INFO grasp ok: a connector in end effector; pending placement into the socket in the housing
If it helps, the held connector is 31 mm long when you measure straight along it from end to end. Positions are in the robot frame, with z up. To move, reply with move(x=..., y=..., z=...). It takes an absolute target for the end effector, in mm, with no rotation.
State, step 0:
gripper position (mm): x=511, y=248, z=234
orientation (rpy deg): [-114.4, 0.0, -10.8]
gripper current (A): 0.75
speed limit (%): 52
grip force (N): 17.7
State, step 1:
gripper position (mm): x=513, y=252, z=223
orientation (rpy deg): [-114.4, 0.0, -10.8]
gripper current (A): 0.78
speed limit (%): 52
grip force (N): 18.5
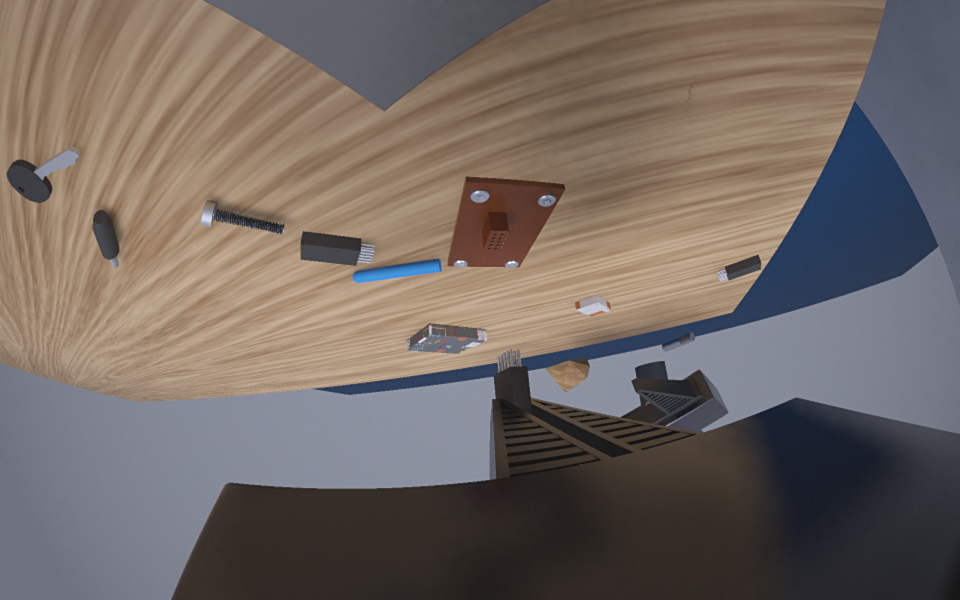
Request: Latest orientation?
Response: [-114.4, 0.0, -10.8]

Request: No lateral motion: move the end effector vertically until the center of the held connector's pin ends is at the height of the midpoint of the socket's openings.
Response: move(x=513, y=252, z=181)

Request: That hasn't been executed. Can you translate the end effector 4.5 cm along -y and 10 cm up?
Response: move(x=513, y=207, z=323)

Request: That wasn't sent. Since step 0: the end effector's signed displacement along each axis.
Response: x=2, y=4, z=-11
